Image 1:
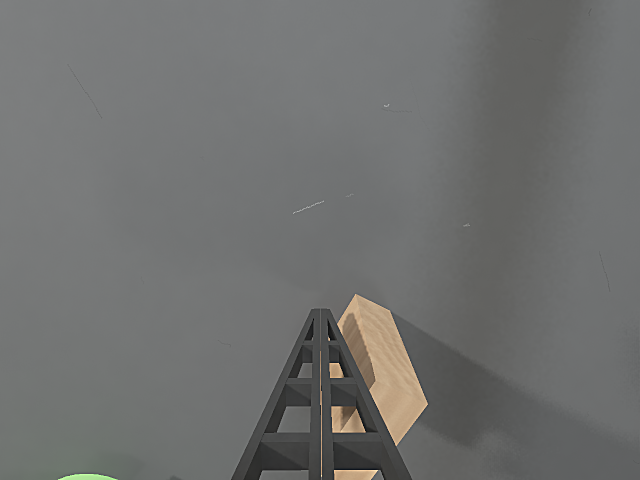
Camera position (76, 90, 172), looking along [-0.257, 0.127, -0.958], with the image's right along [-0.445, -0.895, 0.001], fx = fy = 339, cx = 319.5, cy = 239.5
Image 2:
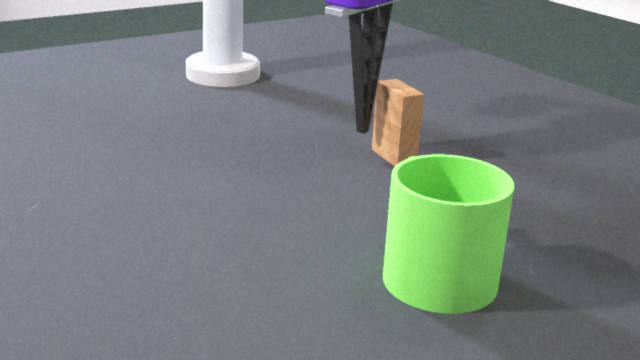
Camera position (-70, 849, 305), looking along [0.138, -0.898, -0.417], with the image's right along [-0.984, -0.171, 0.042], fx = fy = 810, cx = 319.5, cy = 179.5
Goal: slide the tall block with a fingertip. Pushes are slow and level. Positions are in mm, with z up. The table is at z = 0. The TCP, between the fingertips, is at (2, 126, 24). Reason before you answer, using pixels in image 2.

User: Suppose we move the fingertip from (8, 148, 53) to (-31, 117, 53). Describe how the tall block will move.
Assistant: Center of mass: (397, 122)
Path: (354, 110) to (399, 103)
The push is 53 mm up, and the edge of the base is 11 mm past the center of mass.
Tipping takes table friction over about 0.2, and most tables have more.
Answer: It starts to tip over.
